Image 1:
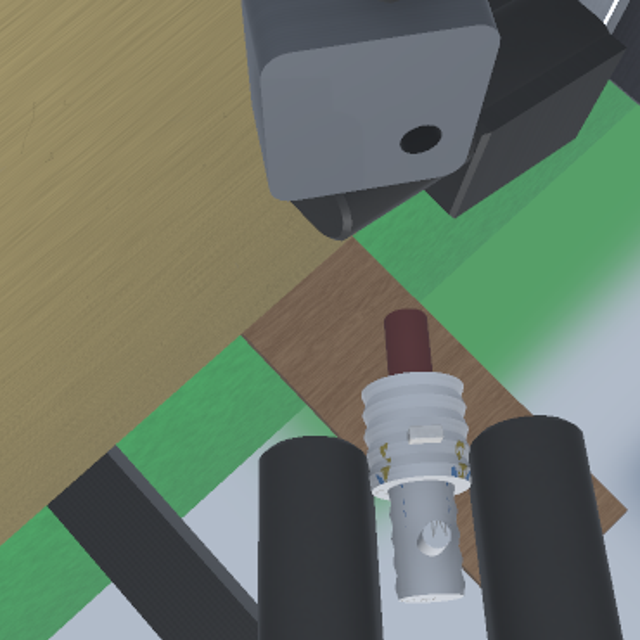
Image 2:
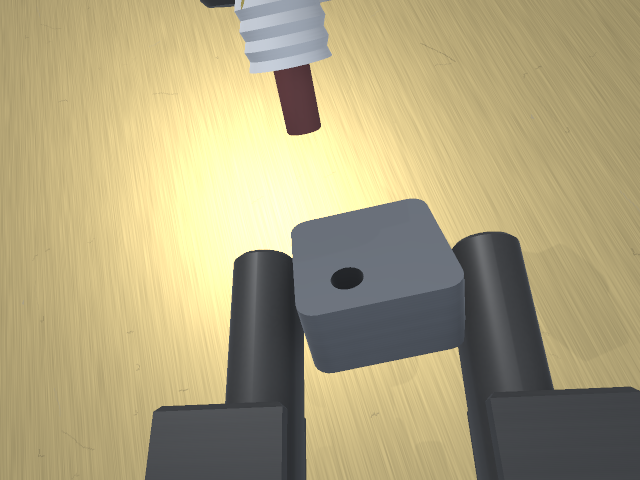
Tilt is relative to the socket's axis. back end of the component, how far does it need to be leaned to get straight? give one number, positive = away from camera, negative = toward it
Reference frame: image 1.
+3°
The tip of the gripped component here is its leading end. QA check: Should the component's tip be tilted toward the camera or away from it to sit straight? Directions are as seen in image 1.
The tip should be tilted 3° toward the camera.
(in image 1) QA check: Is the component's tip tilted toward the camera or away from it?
The tip is tilted 3° away from the camera.
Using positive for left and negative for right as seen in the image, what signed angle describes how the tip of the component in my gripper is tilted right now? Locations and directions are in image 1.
-8°
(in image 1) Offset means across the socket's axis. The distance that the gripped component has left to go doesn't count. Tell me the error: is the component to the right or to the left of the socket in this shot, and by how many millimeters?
To the left, 8.7 millimeters
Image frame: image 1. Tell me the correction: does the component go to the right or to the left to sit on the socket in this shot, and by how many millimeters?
To the right, 8.7 millimeters
